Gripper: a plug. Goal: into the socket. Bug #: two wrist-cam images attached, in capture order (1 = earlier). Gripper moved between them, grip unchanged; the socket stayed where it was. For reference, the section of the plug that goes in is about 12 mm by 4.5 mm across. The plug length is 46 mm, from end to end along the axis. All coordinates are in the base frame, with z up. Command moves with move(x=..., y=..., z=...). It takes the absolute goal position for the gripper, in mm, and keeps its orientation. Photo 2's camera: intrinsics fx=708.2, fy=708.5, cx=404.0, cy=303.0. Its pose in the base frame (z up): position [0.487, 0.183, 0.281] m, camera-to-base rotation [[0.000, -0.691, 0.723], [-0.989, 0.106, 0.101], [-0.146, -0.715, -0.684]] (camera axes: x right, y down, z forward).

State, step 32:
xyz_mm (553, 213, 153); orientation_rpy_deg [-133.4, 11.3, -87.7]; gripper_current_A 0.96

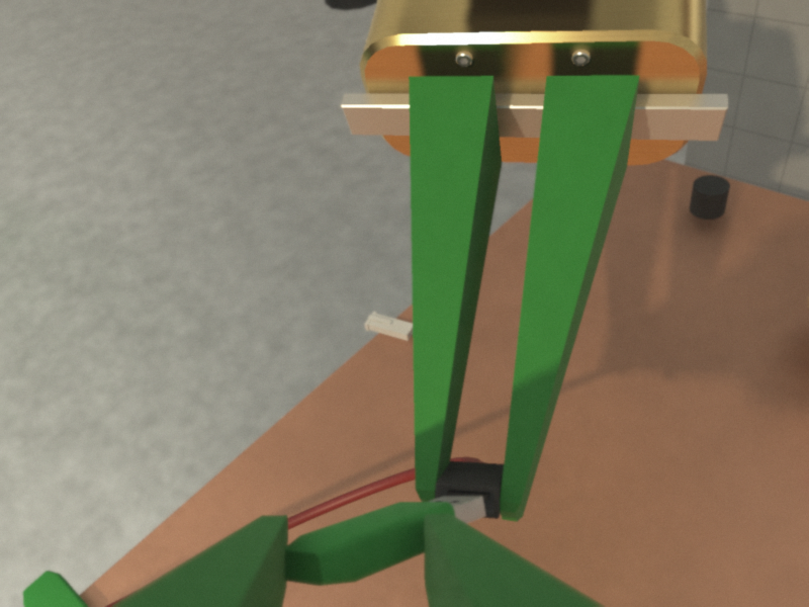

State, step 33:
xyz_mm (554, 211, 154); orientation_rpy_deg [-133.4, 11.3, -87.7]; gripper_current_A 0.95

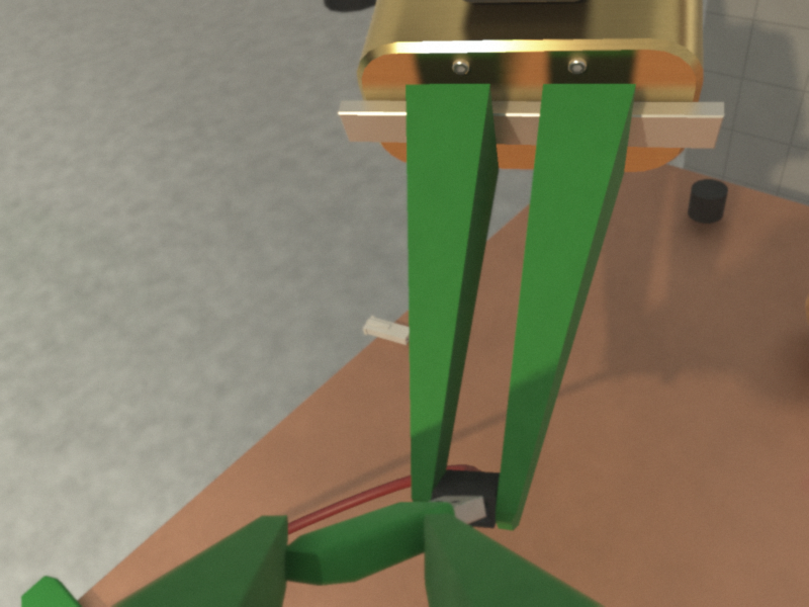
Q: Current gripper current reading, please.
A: 0.95 A
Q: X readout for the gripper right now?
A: 554 mm
